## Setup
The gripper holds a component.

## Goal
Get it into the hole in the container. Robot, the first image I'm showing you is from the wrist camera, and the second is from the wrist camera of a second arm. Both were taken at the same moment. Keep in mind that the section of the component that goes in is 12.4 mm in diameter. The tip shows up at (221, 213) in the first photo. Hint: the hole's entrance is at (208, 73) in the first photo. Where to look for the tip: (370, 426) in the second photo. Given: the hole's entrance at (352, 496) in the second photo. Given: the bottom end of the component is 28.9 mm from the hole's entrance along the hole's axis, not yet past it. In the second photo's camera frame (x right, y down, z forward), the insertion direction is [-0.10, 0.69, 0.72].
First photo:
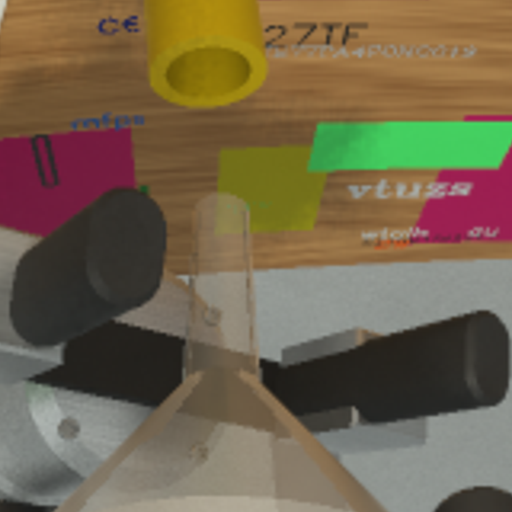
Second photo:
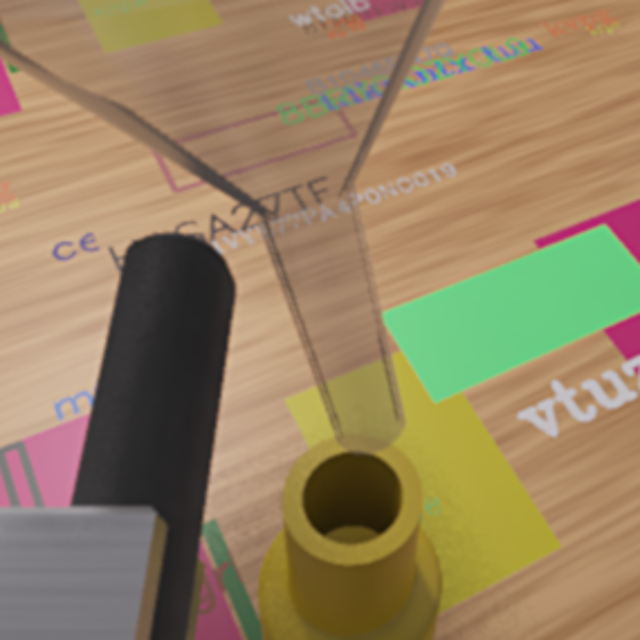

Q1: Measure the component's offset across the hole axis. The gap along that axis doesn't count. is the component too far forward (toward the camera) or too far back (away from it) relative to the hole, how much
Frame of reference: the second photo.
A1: too far forward, 4.1 mm
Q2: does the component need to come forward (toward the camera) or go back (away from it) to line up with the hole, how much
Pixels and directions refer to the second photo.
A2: back, 4.1 mm
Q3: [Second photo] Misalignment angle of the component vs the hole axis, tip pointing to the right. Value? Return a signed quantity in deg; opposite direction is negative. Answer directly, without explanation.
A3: 13.1
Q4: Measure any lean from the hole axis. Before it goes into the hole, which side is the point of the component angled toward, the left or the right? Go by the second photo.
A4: It's angled toward the right.
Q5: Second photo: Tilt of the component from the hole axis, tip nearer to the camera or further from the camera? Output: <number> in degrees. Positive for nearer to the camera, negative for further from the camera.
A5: 13.3
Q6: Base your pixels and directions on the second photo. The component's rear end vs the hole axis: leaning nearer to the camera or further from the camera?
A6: Further
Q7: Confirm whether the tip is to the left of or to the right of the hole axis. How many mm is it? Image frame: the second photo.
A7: Right, 2.3 mm
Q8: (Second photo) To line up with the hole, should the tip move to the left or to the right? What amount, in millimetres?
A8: Left, 2.3 mm
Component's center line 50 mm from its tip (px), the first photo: (221, 442)
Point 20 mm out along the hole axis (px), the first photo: (217, 158)
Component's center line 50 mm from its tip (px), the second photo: (281, 120)
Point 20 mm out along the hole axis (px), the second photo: (354, 433)
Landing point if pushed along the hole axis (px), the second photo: (366, 520)
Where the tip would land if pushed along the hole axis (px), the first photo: (208, 87)
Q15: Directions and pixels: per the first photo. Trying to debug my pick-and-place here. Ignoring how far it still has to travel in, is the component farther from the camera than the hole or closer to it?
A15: Farther
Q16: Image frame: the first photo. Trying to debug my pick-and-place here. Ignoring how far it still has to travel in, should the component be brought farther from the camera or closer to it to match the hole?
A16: Closer
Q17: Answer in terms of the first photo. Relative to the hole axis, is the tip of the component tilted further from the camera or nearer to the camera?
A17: Further
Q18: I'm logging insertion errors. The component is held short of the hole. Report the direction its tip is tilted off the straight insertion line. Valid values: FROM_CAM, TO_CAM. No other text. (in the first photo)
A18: FROM_CAM
